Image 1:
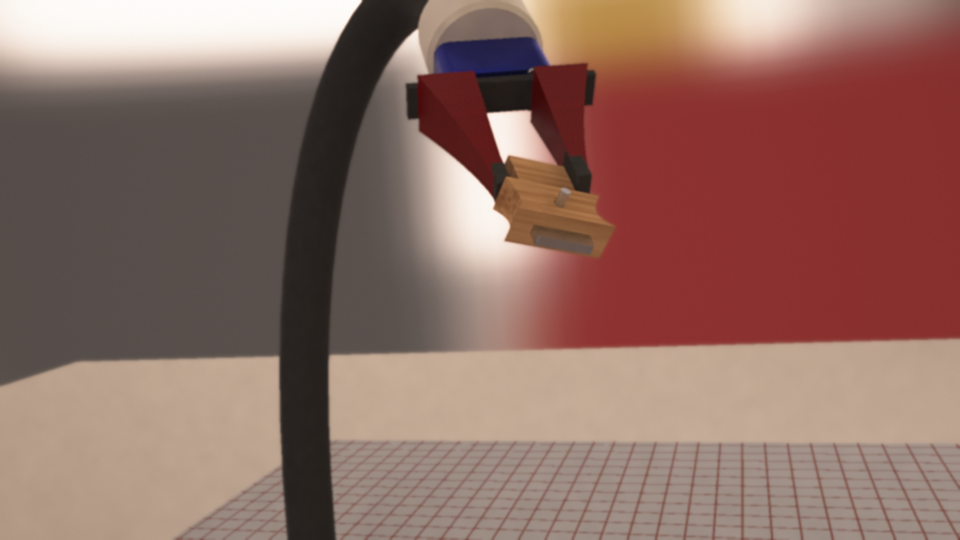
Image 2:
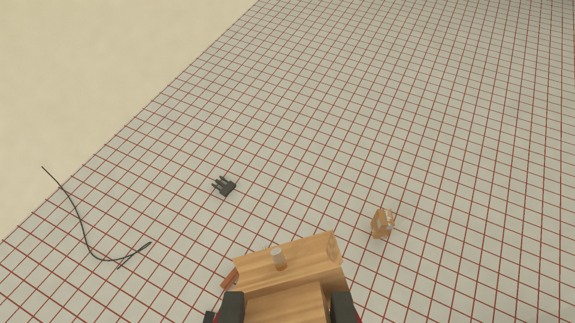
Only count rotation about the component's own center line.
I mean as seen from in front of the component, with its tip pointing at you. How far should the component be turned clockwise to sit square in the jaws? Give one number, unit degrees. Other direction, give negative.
-19
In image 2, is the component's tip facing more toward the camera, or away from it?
Away
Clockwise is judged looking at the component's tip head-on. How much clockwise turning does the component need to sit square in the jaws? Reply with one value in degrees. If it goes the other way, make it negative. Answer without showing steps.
-19
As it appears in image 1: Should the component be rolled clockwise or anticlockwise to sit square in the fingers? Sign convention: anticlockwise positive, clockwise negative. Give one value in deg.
+19
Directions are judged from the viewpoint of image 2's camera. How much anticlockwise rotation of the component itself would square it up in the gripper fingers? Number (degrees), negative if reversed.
-19
